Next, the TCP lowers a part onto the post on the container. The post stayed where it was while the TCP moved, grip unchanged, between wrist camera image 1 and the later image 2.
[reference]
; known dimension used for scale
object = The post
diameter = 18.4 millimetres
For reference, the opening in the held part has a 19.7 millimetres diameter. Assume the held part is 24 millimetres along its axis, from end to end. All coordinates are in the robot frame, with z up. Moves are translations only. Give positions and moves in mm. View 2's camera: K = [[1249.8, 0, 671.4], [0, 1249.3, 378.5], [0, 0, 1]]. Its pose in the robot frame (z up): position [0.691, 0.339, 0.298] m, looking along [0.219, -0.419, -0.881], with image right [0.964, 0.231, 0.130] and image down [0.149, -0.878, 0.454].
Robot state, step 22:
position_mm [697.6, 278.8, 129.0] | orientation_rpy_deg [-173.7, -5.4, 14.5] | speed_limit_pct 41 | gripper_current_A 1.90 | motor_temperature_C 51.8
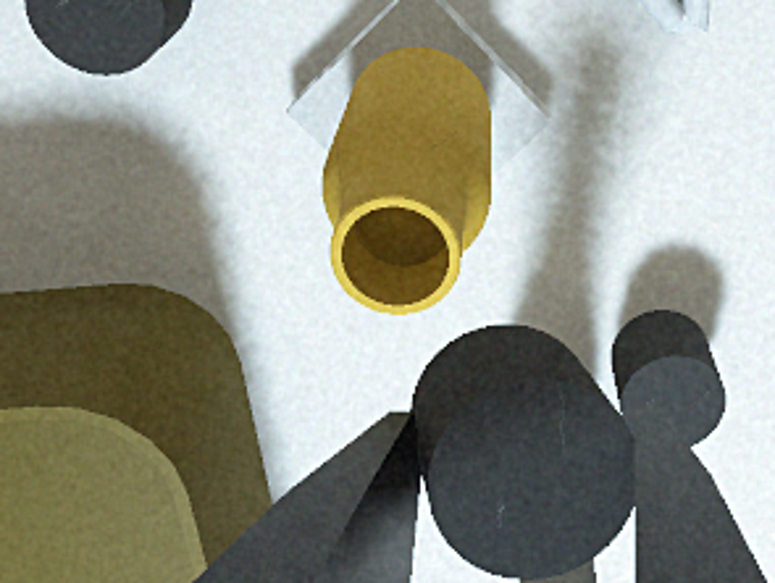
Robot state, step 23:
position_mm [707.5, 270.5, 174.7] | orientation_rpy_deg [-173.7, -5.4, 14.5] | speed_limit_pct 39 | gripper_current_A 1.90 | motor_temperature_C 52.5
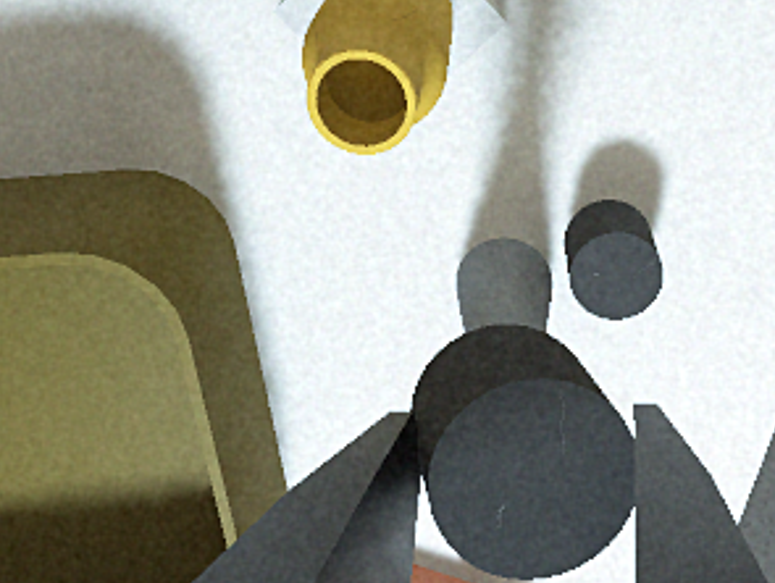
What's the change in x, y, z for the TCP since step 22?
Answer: [9.9, -8.3, 45.7]

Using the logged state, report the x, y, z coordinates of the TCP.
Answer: [707.5, 270.5, 174.7]

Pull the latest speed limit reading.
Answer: 39%
